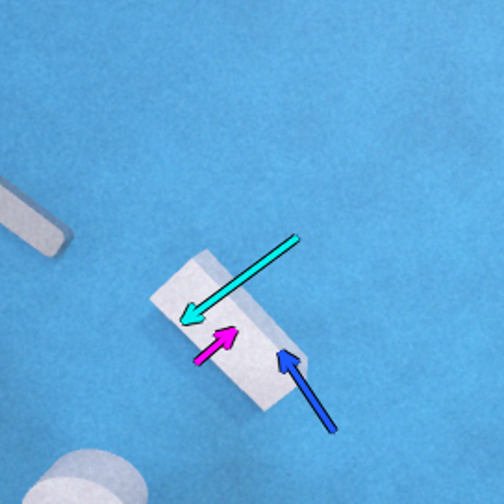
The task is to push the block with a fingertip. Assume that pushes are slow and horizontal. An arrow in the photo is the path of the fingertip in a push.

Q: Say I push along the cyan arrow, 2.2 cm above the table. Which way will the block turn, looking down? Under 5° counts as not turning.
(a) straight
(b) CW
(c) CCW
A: c
